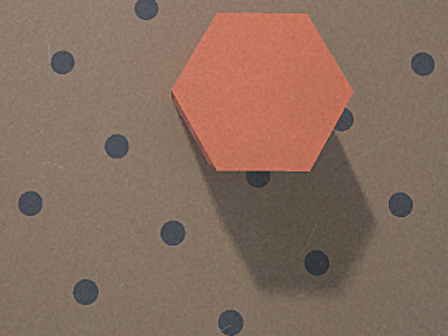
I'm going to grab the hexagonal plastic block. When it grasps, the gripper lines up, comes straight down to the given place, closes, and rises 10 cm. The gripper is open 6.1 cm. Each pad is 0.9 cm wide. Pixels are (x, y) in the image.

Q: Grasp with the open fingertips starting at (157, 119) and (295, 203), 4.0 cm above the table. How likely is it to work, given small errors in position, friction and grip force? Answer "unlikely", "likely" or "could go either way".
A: unlikely
